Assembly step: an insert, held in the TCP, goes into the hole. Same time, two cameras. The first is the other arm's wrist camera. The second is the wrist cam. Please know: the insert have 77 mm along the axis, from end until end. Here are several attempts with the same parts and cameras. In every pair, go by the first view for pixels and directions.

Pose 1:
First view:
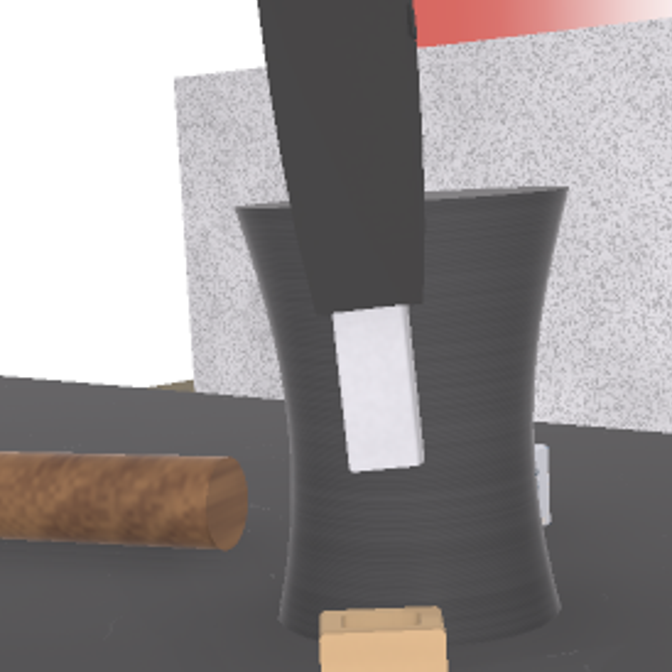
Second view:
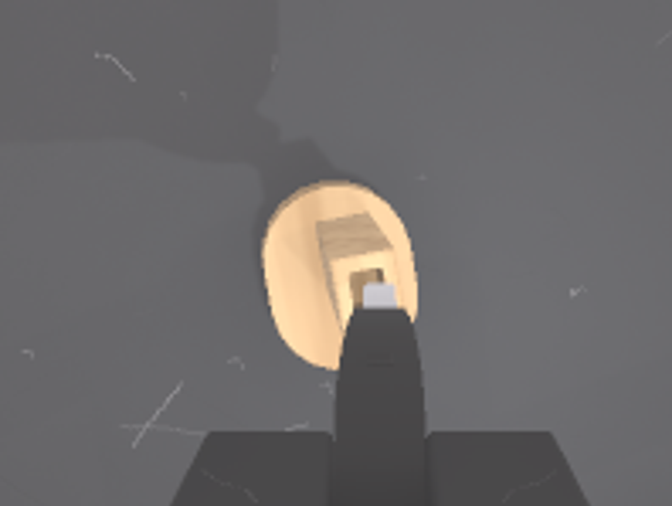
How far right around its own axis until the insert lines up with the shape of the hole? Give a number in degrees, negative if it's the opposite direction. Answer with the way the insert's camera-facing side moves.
10
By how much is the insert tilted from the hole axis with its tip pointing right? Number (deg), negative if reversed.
4
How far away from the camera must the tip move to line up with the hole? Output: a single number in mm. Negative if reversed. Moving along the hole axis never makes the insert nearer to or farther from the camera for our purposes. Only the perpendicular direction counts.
0.1
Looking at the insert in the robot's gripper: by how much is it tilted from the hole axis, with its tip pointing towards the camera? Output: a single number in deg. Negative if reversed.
6
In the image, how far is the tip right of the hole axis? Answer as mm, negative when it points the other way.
1.2
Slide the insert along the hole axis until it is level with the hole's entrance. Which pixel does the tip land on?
(394, 619)

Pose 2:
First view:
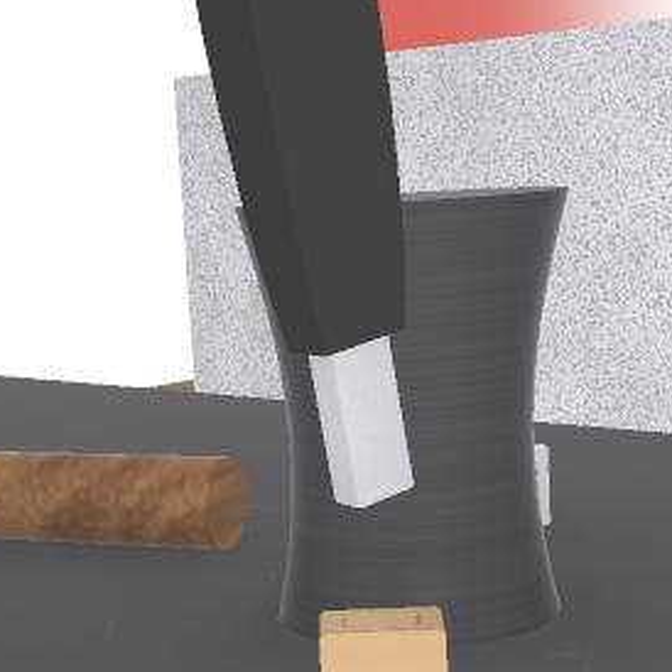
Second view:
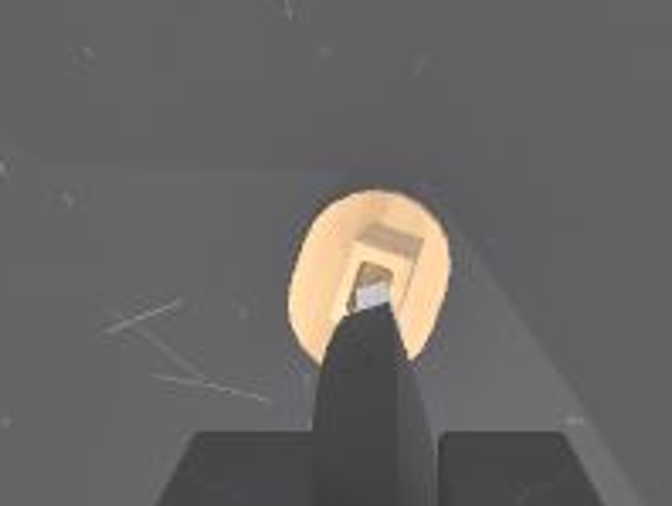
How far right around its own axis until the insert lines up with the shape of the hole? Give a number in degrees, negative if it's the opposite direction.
-37
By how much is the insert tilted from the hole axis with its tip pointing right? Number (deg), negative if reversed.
7
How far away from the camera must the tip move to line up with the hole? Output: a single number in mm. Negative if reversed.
2.2
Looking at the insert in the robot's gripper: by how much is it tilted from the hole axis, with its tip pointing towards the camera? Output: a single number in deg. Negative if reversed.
-7
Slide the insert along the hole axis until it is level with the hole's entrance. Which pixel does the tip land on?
(381, 626)

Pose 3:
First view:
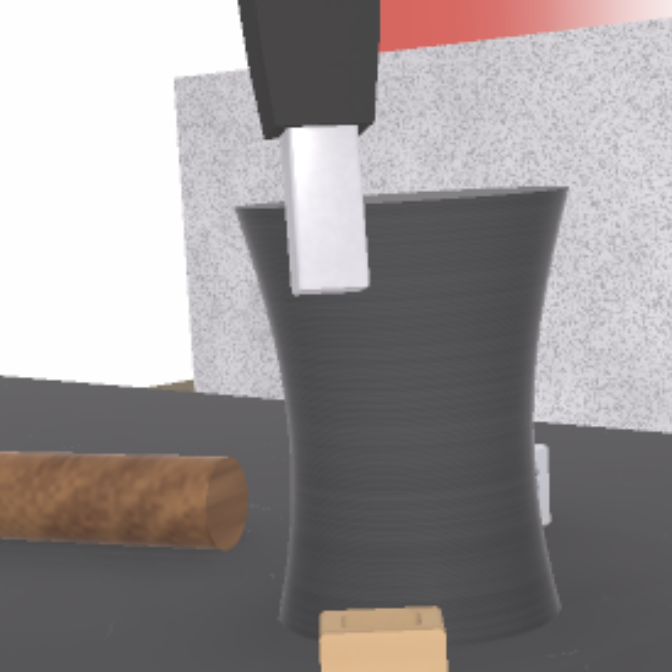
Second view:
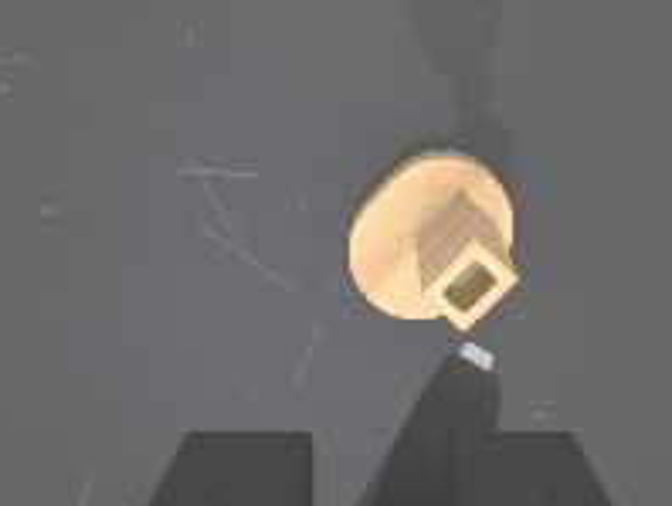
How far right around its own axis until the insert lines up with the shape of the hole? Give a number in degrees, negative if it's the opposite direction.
-14
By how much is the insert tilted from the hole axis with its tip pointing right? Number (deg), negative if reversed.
1
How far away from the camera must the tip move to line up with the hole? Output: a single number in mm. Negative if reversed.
0.0
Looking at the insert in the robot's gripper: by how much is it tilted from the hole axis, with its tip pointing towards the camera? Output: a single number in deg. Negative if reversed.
11
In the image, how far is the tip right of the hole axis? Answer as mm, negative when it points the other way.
-3.1
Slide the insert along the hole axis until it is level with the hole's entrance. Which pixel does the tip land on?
(347, 621)

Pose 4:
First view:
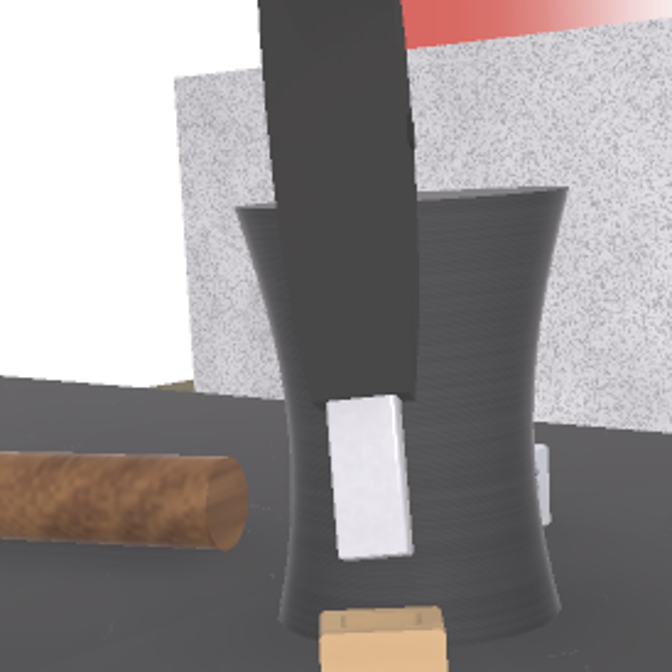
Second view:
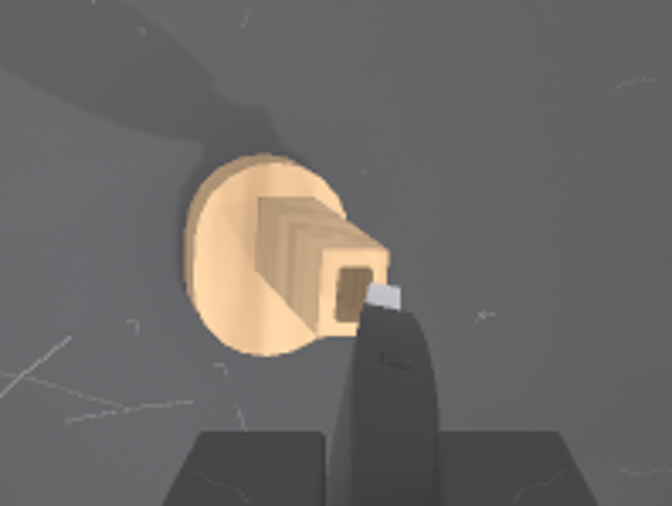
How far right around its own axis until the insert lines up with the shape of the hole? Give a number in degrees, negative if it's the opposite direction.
8
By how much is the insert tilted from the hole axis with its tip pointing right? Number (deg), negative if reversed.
2
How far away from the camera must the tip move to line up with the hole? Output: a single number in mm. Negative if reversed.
1.4
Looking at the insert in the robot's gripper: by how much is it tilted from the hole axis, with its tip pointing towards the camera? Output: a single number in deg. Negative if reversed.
17
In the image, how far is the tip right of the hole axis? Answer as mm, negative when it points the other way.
-0.2
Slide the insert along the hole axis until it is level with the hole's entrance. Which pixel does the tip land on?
(379, 624)

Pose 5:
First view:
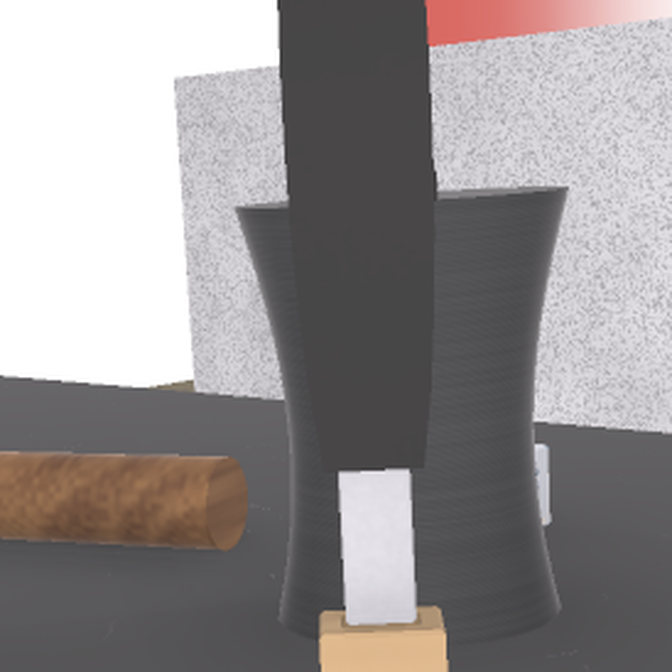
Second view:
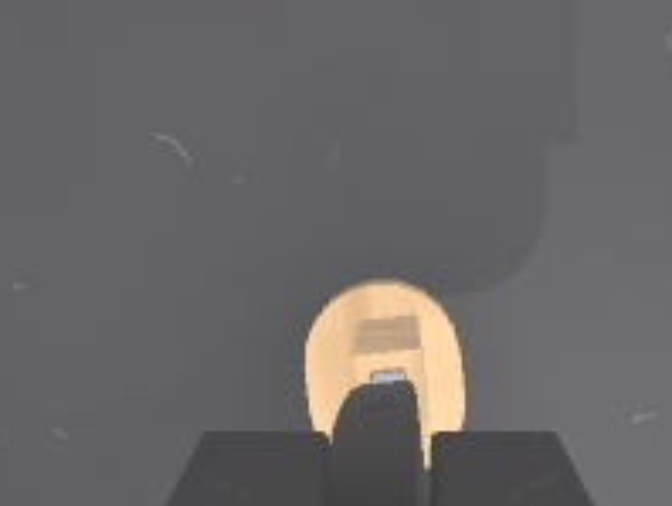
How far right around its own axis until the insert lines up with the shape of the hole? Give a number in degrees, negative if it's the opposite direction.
0
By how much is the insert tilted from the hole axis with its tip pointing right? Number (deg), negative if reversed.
0
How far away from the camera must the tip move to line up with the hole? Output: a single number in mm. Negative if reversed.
0.0
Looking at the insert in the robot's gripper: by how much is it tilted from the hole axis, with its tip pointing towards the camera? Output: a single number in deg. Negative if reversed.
0
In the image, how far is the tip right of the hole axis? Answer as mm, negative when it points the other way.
0.0
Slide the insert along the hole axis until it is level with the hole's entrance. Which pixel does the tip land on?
(381, 620)

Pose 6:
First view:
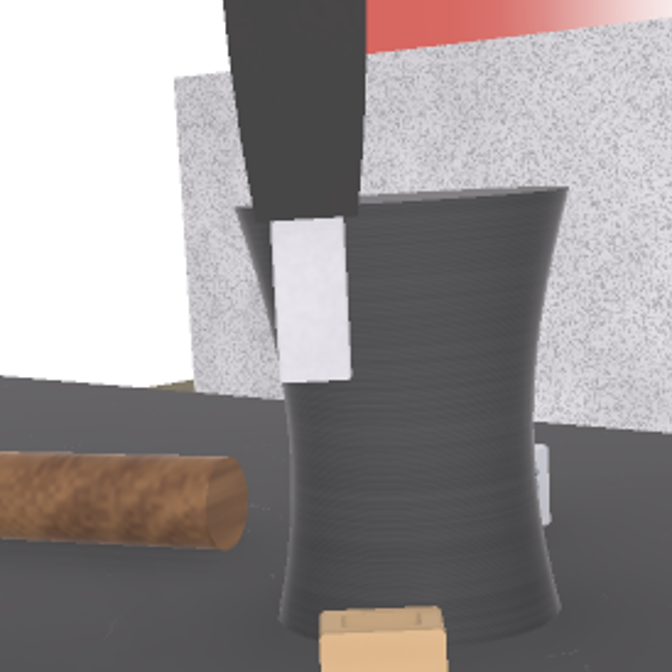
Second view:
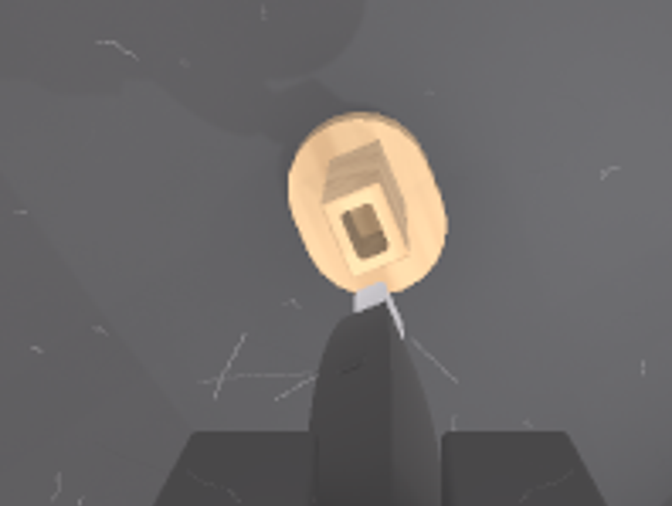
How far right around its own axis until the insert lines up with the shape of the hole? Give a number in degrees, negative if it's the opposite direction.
0
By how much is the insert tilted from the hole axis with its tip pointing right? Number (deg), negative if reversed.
0
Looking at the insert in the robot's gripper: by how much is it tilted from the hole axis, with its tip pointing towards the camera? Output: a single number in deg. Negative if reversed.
0
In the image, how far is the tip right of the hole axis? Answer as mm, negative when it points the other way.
-4.8
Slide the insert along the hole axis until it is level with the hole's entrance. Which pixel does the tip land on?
(328, 622)
